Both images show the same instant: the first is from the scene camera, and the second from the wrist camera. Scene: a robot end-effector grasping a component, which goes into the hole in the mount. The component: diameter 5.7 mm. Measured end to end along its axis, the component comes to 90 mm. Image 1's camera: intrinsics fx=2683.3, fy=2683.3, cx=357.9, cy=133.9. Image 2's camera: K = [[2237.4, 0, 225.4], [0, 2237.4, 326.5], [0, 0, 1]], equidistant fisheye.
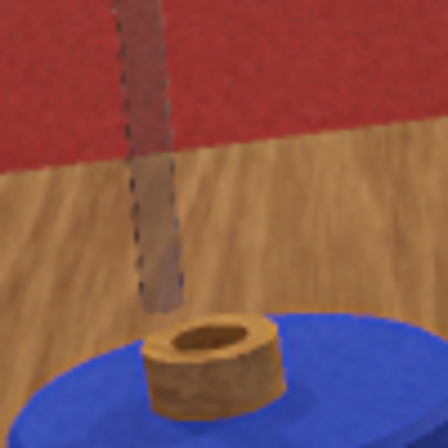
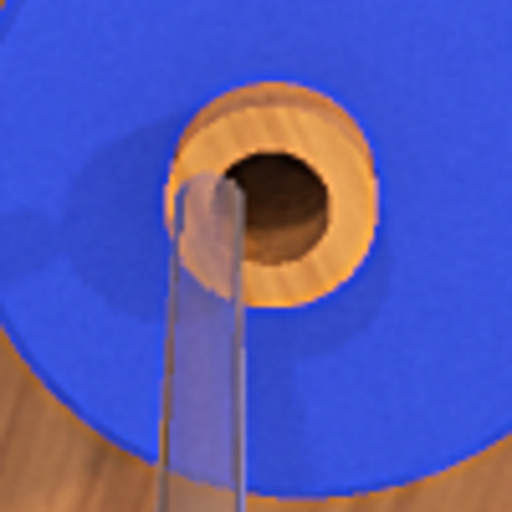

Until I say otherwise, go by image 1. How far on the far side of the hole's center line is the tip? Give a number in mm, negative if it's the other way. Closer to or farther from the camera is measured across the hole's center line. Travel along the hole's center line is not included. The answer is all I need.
1
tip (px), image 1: (162, 303)
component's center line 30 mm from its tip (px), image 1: (144, 83)
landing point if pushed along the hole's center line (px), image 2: (212, 185)
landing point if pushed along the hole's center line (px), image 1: (168, 342)
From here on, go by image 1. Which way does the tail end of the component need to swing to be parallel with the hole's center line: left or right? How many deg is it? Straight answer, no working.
left, 4 degrees
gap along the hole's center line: 5 mm
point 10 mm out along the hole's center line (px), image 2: (268, 246)
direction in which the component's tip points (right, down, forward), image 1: [0.05, 0.92, 0.38]
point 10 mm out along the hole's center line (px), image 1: (198, 263)
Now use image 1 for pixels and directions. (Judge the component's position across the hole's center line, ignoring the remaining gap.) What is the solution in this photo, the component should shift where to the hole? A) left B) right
B
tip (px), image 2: (208, 204)
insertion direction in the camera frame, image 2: [0.04, -0.35, 0.94]
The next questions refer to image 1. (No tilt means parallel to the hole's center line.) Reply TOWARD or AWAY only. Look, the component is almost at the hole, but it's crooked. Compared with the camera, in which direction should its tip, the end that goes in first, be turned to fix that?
TOWARD
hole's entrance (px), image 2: (271, 208)
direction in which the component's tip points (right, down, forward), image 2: [0.01, -0.48, 0.88]
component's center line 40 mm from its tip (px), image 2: (200, 470)
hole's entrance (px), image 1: (209, 337)
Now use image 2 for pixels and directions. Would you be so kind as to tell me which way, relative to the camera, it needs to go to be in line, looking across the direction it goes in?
Away from the camera
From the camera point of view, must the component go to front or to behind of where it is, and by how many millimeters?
To behind, 1 mm
